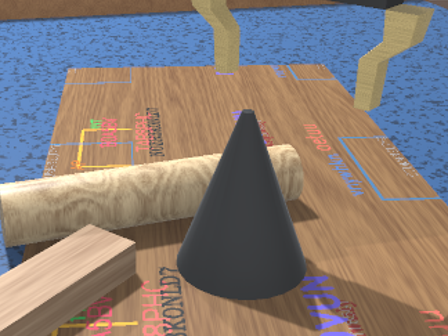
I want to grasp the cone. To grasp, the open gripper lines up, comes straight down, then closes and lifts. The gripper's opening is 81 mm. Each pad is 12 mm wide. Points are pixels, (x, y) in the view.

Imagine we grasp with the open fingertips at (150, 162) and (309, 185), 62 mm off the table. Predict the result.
The fingers miss it, and close on air.
